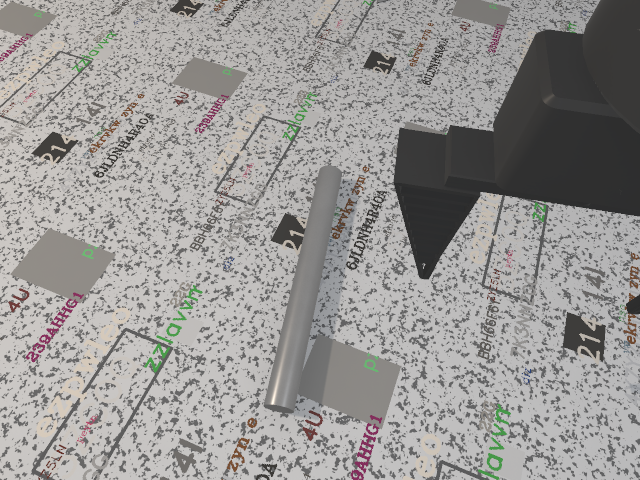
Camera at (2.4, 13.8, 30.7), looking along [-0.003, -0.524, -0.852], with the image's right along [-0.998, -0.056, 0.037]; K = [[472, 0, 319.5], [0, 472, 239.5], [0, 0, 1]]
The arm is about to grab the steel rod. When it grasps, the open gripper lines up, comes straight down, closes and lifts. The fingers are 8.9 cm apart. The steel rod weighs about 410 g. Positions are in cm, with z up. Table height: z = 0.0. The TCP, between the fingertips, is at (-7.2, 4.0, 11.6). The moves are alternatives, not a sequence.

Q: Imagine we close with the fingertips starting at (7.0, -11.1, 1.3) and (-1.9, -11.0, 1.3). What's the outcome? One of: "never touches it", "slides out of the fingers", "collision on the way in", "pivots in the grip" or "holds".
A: slides out of the fingers

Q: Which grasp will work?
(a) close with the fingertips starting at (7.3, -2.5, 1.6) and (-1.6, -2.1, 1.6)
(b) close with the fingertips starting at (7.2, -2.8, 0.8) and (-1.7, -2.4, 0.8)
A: (b)
